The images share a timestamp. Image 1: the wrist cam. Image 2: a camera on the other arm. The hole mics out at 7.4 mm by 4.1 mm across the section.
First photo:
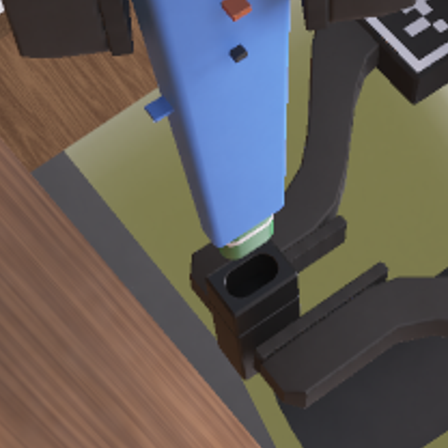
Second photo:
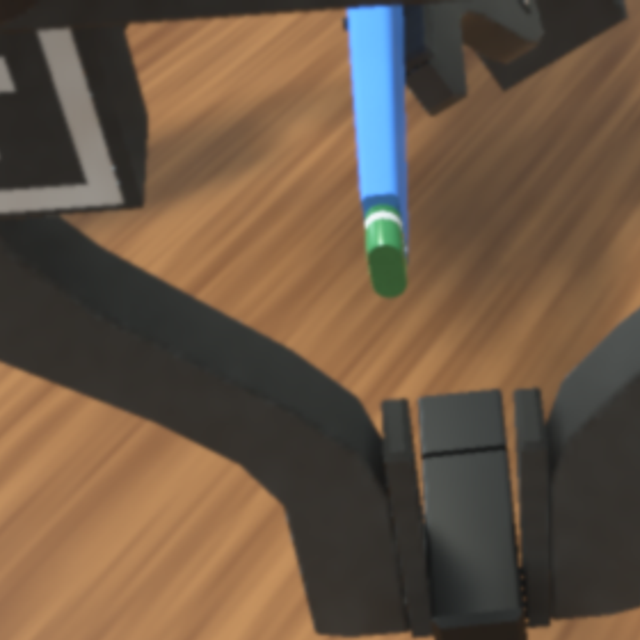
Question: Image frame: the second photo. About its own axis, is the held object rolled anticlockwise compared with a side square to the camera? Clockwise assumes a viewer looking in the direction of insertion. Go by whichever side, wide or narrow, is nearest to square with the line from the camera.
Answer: No
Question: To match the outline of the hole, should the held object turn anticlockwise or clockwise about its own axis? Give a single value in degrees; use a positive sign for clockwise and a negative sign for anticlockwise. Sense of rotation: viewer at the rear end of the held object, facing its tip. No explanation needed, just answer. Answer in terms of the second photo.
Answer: 0
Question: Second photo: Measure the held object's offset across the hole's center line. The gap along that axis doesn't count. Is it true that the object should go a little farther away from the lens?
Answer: No
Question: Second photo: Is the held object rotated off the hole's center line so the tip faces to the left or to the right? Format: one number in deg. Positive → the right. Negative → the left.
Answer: 0
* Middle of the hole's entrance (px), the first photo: (251, 275)
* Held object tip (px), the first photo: (246, 238)
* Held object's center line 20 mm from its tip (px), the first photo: (234, 152)
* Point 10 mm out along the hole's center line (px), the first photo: (246, 242)
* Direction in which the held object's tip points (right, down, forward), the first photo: [0.05, 0.52, 0.85]
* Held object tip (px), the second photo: (387, 271)
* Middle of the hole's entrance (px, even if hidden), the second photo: (464, 433)
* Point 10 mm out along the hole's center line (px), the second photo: (458, 352)
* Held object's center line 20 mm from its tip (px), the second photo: (381, 143)
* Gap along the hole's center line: 25.7 mm
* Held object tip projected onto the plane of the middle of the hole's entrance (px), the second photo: (396, 468)
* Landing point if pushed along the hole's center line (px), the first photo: (258, 326)
